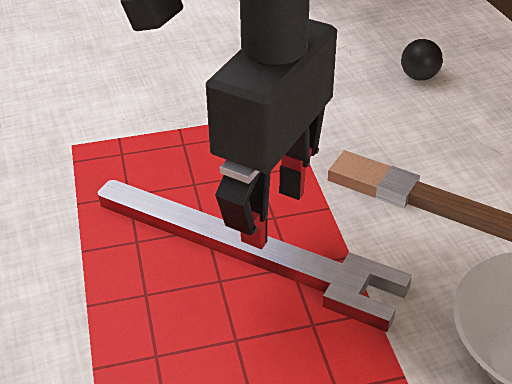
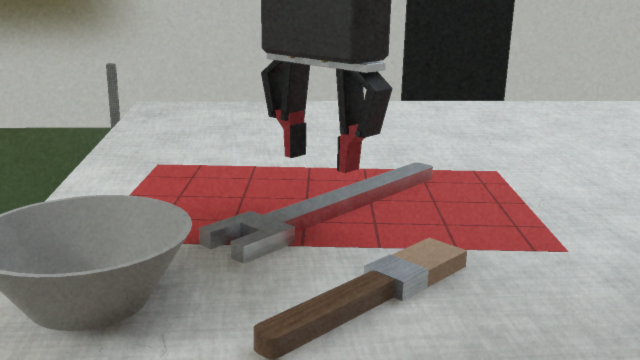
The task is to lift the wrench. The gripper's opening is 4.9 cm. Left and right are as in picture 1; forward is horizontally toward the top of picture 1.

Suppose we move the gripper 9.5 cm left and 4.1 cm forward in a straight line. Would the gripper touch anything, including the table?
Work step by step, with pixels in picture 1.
Path of the gripper's tip: (273, 217) to (149, 180)
Height above the table: 4.6 cm to 4.6 cm
Nothing is in the way.
Answer: No
